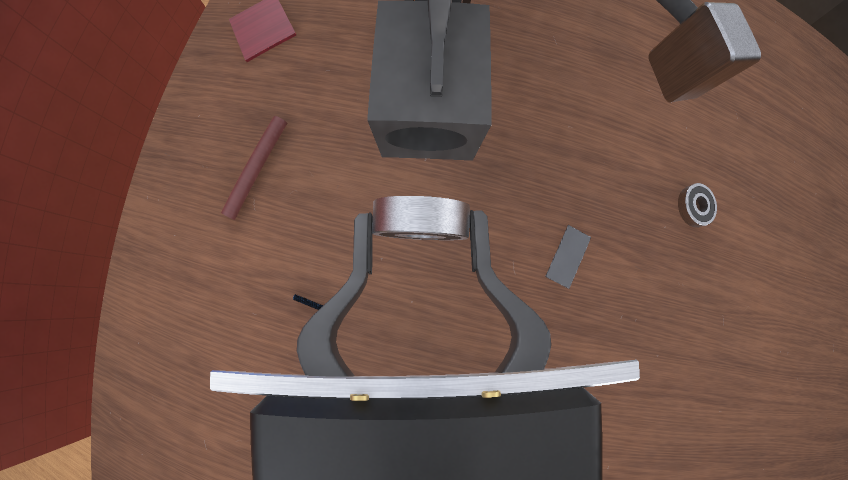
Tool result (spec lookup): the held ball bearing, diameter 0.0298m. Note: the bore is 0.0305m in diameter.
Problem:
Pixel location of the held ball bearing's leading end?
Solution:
[421, 204]

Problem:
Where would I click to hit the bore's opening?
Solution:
[426, 140]

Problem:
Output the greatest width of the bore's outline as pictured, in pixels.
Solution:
82 px

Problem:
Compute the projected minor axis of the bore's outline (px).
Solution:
23 px

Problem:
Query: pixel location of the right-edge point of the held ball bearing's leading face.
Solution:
[469, 206]

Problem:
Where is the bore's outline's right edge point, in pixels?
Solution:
[467, 142]

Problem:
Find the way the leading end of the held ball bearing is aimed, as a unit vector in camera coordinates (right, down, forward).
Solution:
[0.05, -1.00, 0.05]

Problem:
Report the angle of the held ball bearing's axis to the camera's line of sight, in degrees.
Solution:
81.3 degrees

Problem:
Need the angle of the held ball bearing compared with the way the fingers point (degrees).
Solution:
15.0 degrees

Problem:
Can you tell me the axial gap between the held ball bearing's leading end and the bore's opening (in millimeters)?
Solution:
26.8 mm

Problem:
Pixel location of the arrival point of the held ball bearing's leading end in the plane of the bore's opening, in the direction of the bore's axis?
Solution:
[424, 122]

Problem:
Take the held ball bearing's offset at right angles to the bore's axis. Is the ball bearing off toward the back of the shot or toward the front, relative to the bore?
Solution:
Toward the front

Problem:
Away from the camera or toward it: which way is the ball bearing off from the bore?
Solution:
toward

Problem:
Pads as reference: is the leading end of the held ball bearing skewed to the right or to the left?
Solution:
right

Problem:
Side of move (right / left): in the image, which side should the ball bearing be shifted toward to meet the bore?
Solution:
Right
